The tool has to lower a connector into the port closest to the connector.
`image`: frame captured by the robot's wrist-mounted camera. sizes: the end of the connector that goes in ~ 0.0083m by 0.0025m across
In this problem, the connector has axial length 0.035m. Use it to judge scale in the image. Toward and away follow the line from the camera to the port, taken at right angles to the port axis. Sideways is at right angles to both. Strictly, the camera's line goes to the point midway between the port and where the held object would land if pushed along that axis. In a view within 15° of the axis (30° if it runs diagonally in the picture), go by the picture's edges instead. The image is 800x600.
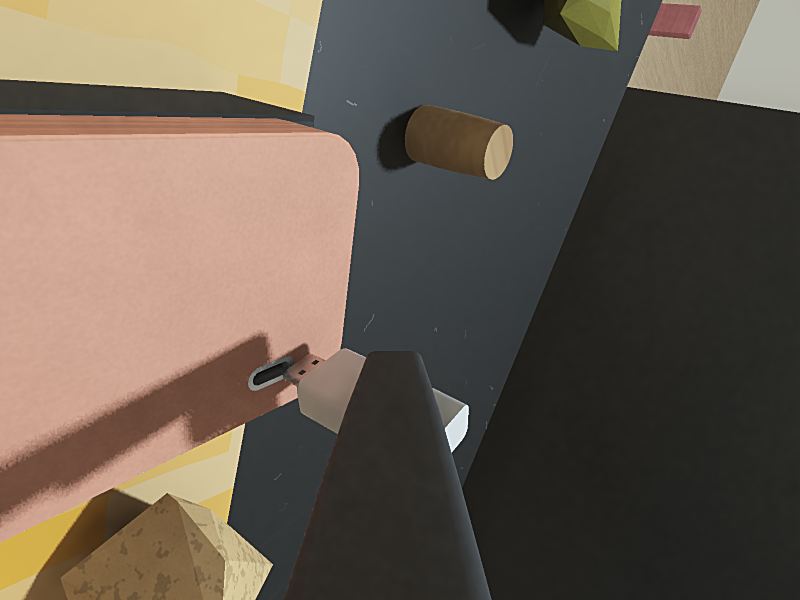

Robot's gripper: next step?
Tilt the connector's tail end 4° down in the image, pivoting on its tip. Twist it 13° clockwise, as seen from its tail end. Shift the connector 3.8 mm down in the image and 4.9 mm closer to the camera. Then push it straight in.
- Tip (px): (297, 366)
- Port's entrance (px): (271, 373)
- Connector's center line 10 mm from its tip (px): (334, 385)
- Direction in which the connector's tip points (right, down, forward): [-0.81, -0.30, 0.51]
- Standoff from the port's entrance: 0.4 mm
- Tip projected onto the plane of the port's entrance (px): (296, 365)
